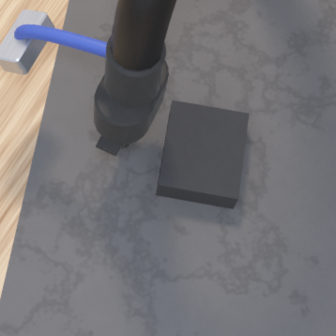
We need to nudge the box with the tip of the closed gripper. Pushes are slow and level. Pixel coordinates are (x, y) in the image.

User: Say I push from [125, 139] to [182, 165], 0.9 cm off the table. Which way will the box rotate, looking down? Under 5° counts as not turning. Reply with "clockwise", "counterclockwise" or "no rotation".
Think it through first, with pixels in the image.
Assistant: In the image, it goes mostly right.
The center of mass is at [202, 154].
The push's line passes below the center of mass.
Pushing right, below the center of mass, turns it counterclockwise.
Answer: counterclockwise
